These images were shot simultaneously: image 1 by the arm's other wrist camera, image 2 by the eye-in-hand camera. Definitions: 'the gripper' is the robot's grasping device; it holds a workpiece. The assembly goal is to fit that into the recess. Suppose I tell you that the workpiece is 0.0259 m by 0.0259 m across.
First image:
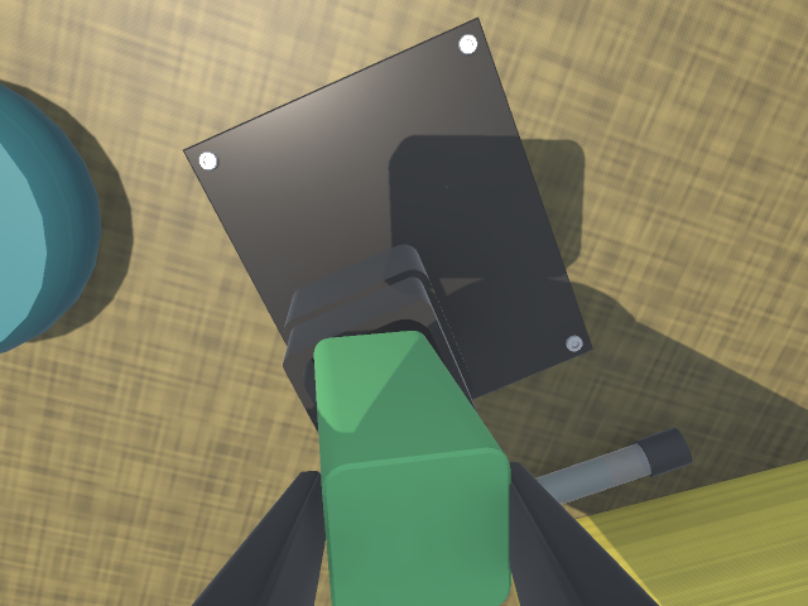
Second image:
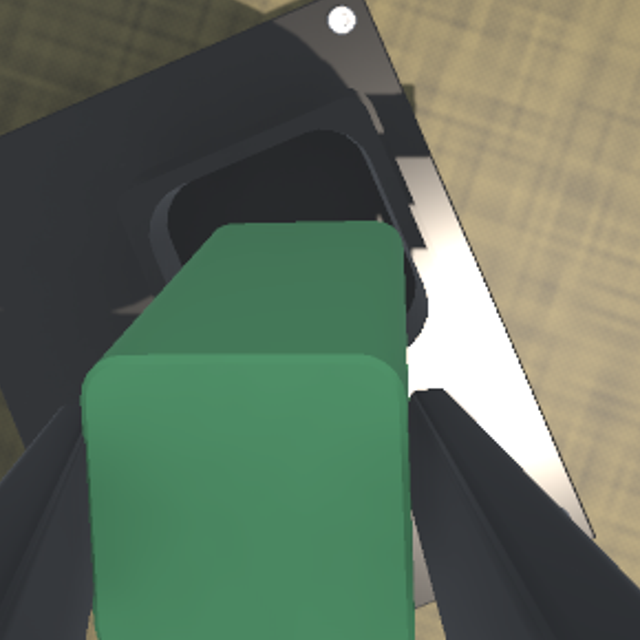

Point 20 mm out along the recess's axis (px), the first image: [389, 437]

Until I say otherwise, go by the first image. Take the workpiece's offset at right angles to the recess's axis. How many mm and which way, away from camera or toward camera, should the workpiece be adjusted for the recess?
6 mm away from the camera.
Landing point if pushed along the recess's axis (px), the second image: [307, 309]
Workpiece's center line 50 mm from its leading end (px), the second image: [260, 467]
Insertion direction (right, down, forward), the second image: [0.06, 0.01, 1.00]
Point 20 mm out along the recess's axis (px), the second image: [283, 290]

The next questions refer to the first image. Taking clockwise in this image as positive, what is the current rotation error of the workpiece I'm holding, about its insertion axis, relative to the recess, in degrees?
+20.8°

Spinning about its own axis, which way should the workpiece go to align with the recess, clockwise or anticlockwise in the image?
It should go anticlockwise.
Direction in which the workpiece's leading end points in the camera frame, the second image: [0.14, -0.08, 0.99]

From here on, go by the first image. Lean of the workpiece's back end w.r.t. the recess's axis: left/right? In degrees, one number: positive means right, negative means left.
4.8
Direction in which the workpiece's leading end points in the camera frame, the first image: [-0.16, -0.23, 0.96]
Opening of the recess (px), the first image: [384, 394]
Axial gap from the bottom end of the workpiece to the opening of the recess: 7 mm
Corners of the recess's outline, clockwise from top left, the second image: [133, 205], [350, 113], [445, 334], [225, 424]
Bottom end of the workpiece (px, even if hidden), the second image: [307, 317]

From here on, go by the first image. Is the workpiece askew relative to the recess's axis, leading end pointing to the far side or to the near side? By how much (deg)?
Far side, 4.8°

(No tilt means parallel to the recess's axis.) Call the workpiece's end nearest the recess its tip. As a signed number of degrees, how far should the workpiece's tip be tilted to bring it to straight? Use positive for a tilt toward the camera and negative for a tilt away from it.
+4.8°
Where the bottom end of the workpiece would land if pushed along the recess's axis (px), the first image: [372, 374]
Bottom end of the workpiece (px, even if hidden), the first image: [373, 387]
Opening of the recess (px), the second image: [287, 269]

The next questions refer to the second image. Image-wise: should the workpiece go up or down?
Up
